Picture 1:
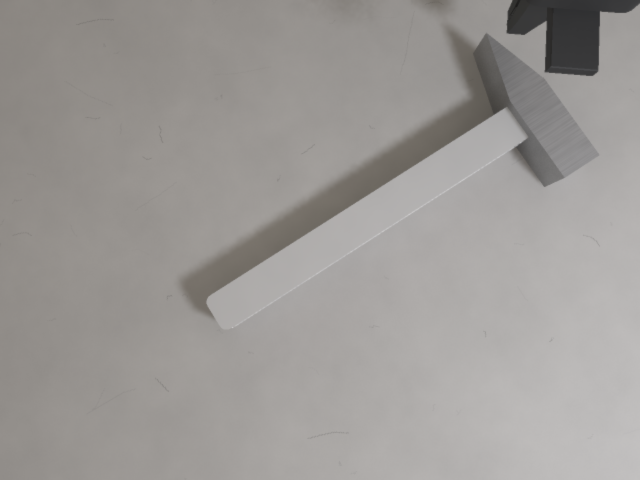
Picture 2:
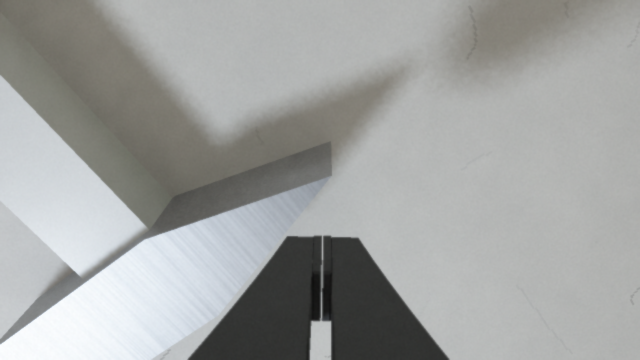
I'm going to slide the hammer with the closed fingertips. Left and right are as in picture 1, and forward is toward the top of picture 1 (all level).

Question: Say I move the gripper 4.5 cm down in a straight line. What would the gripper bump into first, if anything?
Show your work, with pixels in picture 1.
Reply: Path of the gripper's tip: (515, 24) to (490, 58)
Height above the table: 4.4 cm to -0.1 cm
After 1.6 cm, a finger hits the hammer at (498, 42).
Answer: The hammer
